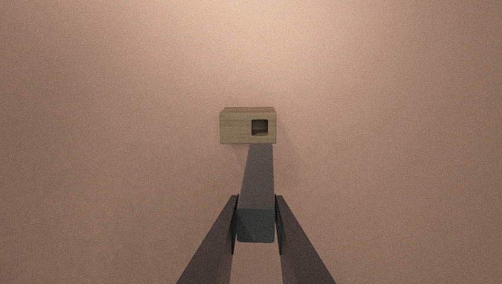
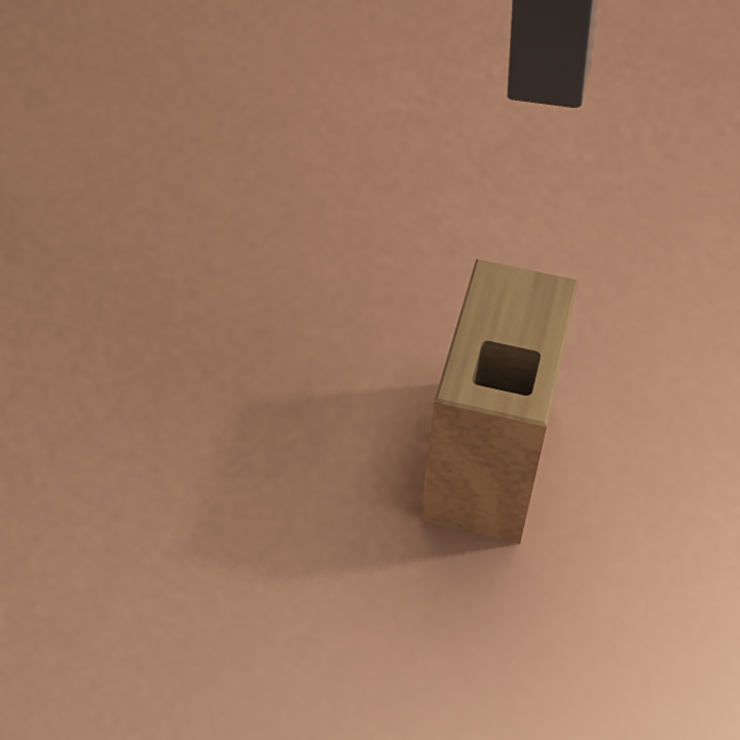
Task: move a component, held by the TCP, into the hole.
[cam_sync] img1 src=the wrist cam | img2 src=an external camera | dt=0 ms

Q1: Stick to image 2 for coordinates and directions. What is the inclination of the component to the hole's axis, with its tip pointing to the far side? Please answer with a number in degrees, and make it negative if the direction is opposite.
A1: -2
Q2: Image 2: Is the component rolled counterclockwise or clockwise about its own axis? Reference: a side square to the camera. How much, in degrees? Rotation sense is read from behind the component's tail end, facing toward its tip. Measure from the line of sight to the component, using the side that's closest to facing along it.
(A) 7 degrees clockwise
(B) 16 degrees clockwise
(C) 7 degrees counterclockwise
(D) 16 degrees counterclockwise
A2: A
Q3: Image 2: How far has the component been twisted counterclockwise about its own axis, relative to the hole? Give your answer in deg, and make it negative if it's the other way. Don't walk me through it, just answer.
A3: -1
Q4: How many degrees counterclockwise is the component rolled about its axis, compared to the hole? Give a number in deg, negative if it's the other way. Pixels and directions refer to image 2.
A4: -1
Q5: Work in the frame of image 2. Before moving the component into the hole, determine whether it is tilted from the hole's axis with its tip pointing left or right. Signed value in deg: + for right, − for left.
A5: +4
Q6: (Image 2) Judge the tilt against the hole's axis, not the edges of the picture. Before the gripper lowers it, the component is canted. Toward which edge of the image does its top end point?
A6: Left
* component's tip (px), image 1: [260, 154]
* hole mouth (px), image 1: [259, 127]
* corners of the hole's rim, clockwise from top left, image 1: [251, 119], [268, 119], [268, 135], [251, 135]
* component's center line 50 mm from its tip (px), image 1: [258, 190]
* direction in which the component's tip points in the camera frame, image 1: [0.06, -0.30, 0.95]
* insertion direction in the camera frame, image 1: [0.02, -0.22, 0.97]
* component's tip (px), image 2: [549, 82]
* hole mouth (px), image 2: [506, 367]
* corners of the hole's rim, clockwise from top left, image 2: [482, 339], [541, 352], [531, 397], [470, 383]
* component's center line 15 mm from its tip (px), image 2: [554, 14]
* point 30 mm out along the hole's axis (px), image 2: [521, 282]
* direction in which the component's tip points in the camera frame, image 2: [0.03, 0.69, 0.73]
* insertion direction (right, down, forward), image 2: [-0.03, 0.65, 0.76]
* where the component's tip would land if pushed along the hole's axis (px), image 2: [500, 366]
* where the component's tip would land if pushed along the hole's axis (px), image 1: [259, 129]
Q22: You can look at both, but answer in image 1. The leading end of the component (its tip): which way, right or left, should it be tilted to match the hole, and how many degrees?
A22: Left, 2°
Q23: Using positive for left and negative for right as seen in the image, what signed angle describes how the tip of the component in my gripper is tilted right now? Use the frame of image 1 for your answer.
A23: -2°
